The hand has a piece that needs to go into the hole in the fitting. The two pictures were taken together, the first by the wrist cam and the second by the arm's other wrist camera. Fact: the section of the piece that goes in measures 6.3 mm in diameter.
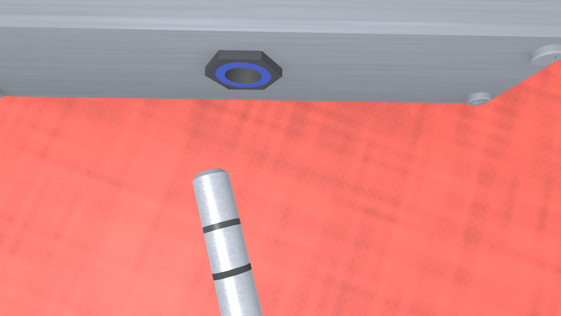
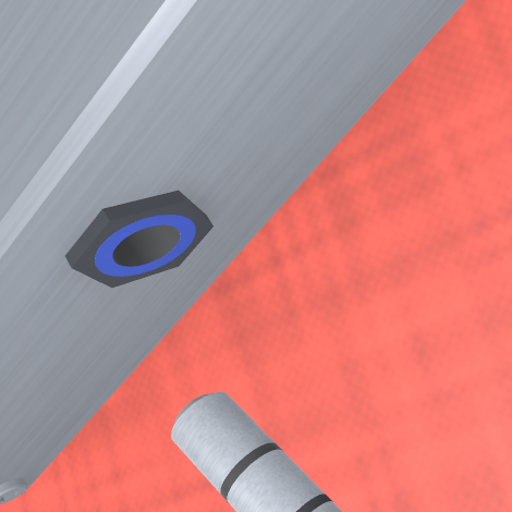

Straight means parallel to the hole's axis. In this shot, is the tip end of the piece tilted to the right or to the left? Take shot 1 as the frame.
It's tilted to the left.

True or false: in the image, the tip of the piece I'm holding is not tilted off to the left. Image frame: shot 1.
False

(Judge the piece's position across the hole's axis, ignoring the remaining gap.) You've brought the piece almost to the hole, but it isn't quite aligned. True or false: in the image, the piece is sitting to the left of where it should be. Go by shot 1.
True

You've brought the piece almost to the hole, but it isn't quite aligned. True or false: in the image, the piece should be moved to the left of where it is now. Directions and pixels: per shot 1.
False
